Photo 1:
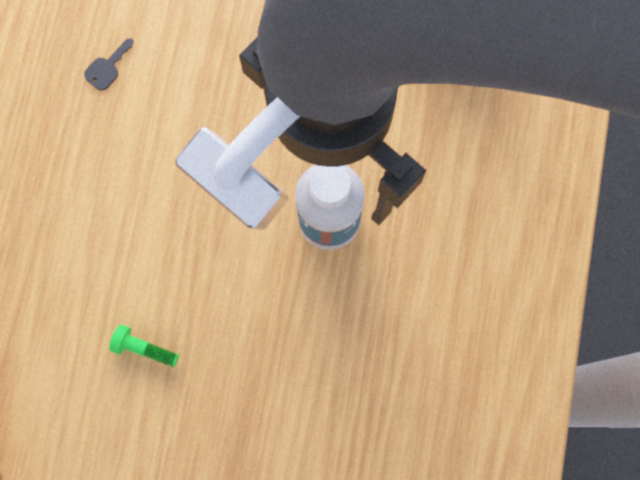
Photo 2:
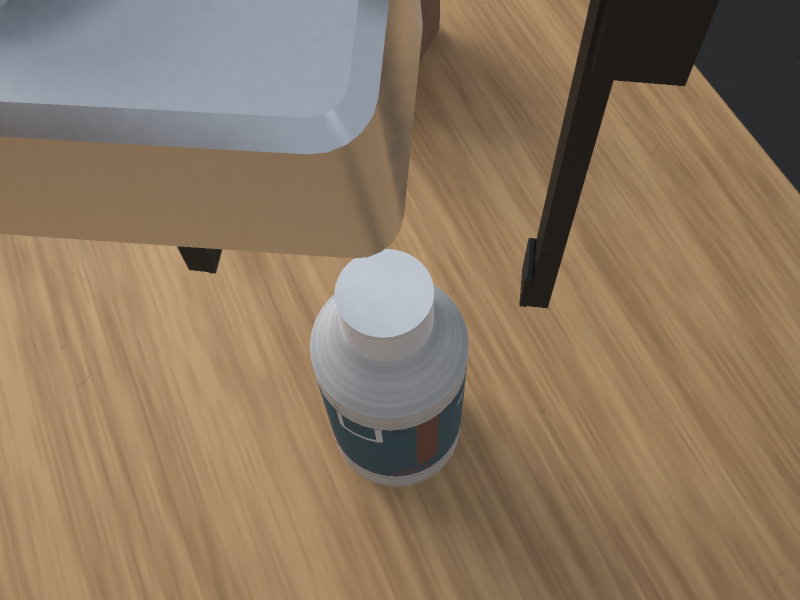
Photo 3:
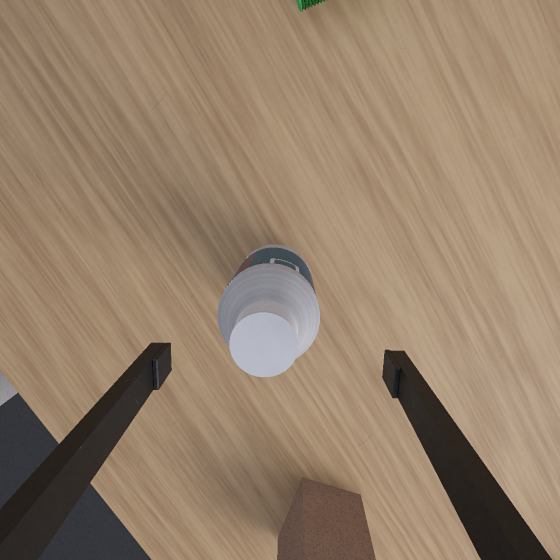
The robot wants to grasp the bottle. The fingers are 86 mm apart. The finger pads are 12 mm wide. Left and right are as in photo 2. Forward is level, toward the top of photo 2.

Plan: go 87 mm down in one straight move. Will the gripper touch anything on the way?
No.
